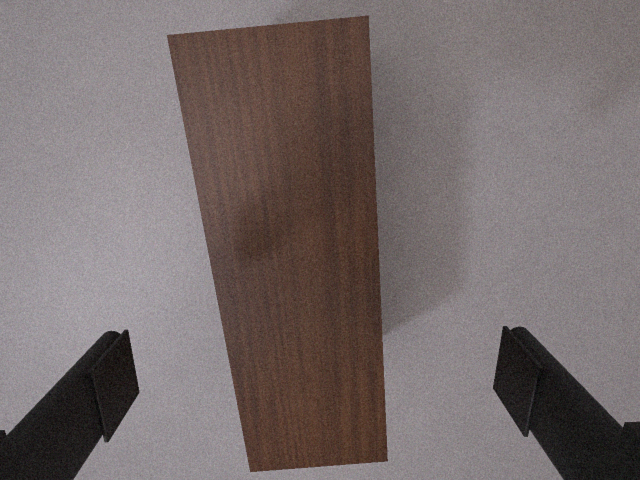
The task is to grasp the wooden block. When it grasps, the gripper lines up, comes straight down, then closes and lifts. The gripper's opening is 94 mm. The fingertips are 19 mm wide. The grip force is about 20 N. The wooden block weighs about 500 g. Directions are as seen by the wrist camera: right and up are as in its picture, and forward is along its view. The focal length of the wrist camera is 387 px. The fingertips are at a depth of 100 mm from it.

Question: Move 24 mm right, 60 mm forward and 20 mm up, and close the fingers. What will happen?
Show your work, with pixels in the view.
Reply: Open fingertips: [261, 267] and [487, 265]
Their height above the table: 62 mm
Way in: a finger hits the wooden block at [252, 314].
Answer: A finger hits the wooden block on the way in.
